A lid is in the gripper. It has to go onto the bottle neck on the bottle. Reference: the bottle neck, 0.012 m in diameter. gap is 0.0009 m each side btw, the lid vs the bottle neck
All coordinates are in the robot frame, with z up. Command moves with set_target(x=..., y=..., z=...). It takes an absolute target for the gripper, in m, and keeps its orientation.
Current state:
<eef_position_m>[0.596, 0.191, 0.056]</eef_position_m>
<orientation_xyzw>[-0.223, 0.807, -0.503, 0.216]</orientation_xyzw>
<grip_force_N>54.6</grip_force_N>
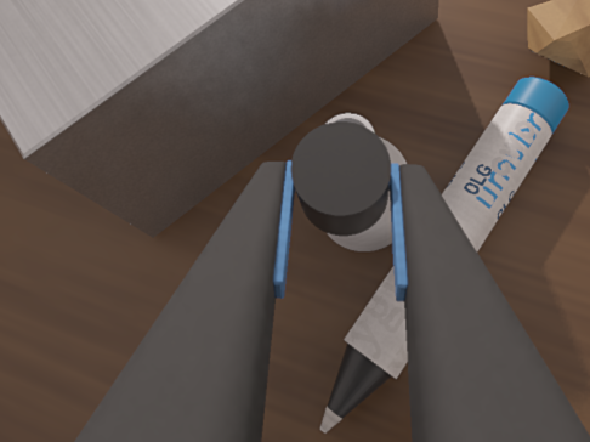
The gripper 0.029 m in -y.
set_target(x=0.596, y=0.162, z=0.056)
